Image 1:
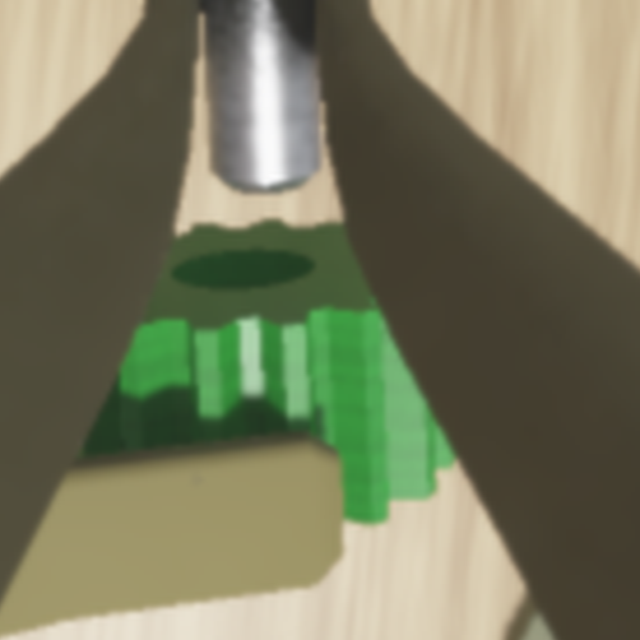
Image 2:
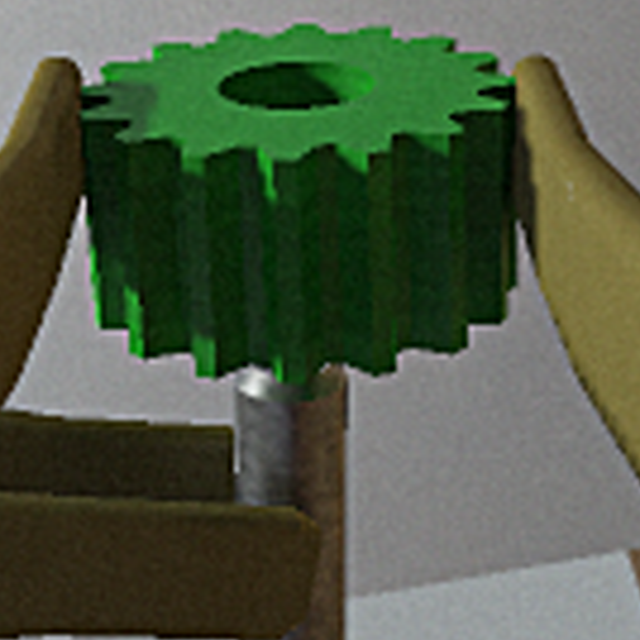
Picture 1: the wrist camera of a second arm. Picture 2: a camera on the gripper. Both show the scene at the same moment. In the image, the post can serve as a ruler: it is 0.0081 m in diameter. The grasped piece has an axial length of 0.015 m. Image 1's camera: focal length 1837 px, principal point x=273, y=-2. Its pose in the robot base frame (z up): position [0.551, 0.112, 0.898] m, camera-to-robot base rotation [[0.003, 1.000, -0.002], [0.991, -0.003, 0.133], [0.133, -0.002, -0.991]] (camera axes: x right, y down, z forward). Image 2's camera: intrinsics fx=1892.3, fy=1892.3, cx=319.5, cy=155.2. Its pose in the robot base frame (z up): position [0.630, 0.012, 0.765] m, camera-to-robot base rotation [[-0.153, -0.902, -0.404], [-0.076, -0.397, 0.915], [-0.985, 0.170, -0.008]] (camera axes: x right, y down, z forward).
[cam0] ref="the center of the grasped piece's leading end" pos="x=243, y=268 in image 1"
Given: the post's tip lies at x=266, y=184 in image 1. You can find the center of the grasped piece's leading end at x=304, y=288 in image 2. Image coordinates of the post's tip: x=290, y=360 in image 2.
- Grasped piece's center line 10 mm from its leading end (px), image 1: x=250, y=402
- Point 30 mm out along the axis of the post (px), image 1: x=285, y=579
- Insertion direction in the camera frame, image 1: [-0.04, -0.99, -0.16]
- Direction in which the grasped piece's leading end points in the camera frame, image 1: [-0.05, -0.99, -0.13]
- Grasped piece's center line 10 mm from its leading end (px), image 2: x=298, y=151
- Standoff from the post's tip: 6.3 mm
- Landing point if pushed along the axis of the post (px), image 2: x=304, y=371
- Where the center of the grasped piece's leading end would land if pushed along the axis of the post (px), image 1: x=239, y=183
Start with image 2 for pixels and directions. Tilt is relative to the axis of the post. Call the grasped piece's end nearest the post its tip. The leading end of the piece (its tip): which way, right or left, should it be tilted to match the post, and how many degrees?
Left, 2°
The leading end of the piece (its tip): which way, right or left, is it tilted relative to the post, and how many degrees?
Right, 2°
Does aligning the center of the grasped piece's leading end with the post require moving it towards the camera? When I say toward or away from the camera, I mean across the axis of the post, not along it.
No
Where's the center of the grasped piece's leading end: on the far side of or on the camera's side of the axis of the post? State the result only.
Camera's side
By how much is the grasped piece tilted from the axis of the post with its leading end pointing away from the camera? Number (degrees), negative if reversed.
0
